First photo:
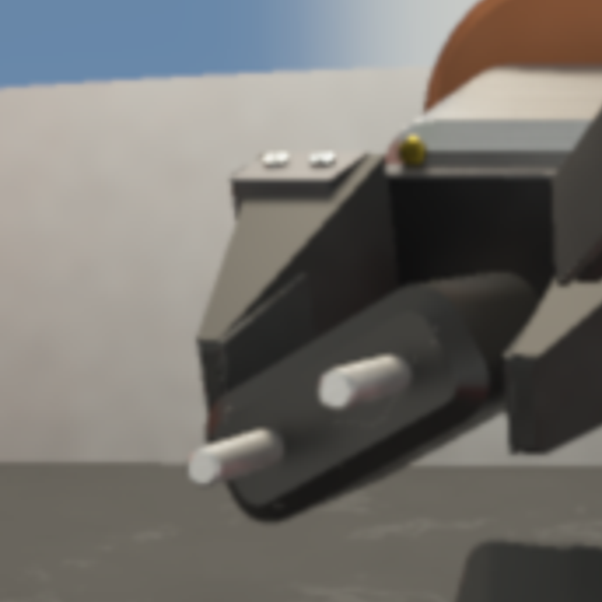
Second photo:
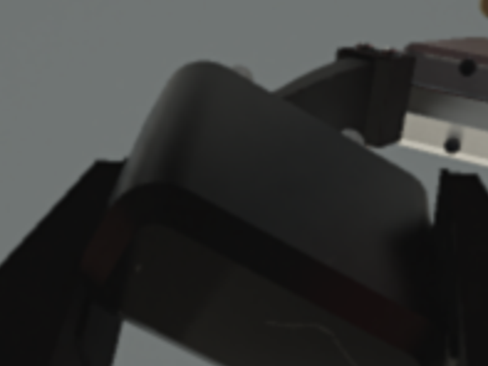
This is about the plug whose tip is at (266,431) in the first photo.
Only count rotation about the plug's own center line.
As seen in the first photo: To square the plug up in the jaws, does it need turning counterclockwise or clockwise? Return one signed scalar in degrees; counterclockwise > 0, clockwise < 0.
-31
